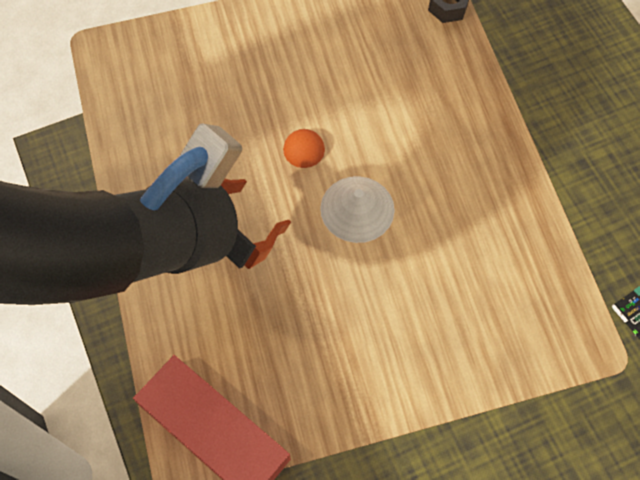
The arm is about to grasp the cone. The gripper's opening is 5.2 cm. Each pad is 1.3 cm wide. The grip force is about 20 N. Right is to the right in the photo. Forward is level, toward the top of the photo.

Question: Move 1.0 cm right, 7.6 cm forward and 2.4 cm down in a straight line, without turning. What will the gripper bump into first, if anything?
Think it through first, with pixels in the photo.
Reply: Path of the gripper's tip: (264, 205) to (278, 144)
Height above the table: 5.1 cm to 2.8 cm
Nothing is in the way.
Answer: Nothing
